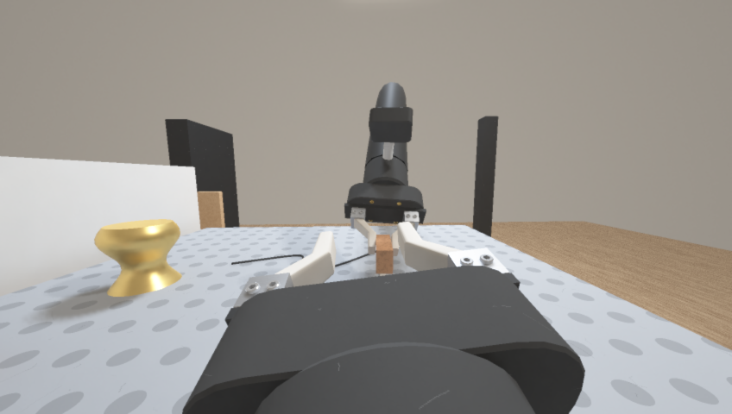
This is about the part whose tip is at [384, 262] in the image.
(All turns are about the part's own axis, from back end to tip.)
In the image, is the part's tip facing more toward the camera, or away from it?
Toward
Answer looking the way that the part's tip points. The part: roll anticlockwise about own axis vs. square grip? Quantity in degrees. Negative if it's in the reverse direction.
-4
